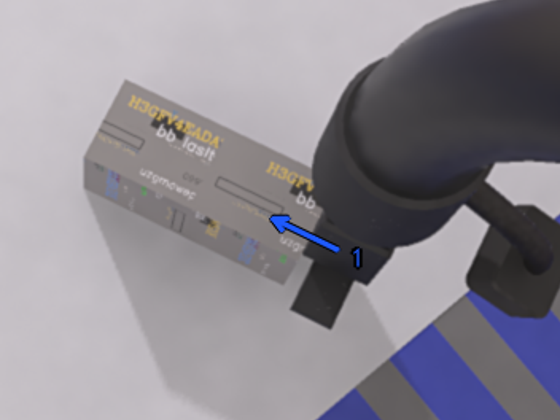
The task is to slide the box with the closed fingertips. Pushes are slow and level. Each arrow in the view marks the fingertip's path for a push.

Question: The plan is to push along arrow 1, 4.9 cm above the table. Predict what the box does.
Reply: It slides along with almost no turn.
